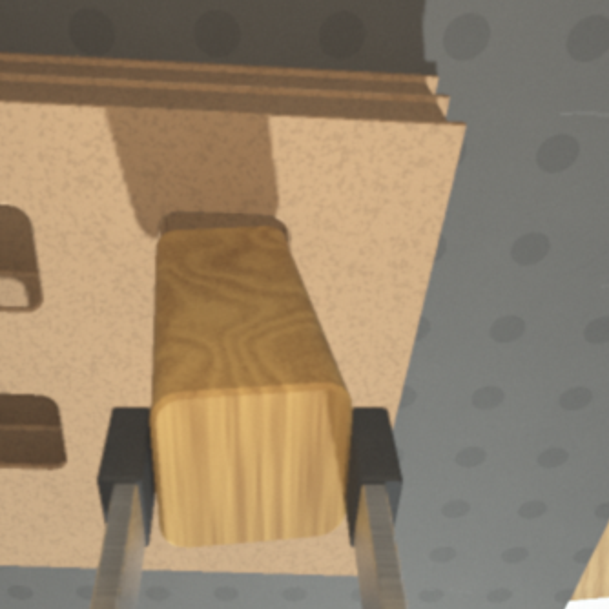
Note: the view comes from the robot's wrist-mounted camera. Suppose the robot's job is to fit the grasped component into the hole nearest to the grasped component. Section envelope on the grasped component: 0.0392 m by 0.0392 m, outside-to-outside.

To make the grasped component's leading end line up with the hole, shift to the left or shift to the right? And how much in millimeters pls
0 mm

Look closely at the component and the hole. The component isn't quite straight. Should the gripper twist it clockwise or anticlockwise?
clockwise

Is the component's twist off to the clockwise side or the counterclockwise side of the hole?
counterclockwise

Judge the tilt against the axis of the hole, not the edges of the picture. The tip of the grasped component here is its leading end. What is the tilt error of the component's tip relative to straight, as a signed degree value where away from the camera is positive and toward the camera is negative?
+11°

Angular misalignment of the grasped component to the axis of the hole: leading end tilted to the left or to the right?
left

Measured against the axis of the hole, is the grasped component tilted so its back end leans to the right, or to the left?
right

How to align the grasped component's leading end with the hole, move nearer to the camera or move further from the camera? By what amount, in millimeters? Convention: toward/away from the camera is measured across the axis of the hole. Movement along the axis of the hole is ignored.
0 mm

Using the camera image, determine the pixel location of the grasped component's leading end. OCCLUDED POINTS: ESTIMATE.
[222, 286]

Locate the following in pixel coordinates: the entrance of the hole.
[223, 269]

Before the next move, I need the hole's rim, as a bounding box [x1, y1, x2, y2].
[159, 212, 290, 321]

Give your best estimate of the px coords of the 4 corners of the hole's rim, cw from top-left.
[159, 212], [290, 218], [280, 321], [162, 316]

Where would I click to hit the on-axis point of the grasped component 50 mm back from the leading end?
[236, 372]

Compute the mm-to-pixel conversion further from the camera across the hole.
2.6

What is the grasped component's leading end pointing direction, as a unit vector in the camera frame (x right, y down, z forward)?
[-0.11, -0.44, 0.89]

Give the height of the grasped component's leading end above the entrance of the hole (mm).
9 mm

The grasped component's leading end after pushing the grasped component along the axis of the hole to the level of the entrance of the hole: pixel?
[223, 269]
